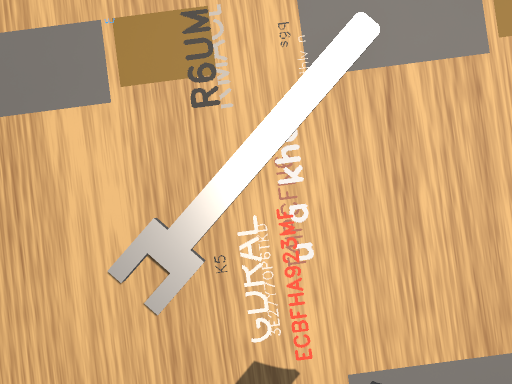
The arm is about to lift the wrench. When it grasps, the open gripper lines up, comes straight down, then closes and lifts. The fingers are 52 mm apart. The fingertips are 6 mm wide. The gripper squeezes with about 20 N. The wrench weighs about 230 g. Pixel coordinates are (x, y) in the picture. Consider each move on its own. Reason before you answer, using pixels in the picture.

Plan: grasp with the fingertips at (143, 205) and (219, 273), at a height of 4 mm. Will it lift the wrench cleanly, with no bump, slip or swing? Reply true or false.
Way in: clear.
The fingers overlap it by 5 mm from their tips.
Width at the pads: 33 mm
Once gripped, the pads press on it head-on.
Weight: about 230 g
Center of mass: (242, 168), 48 mm horizontally from the middle of where it's gripped
The pads can hold that.
Answer: true

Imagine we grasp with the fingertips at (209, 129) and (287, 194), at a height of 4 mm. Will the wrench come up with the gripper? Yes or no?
Way in: clear.
The fingers overlap it by 5 mm from their tips.
Width at the pads: 14 mm
Once gripped, the pads press on it head-on.
Weight: about 230 g
Center of mass: (242, 168), 5 mm horizontally from the middle of where it's gripped
The pads can hold that.
Answer: Yes
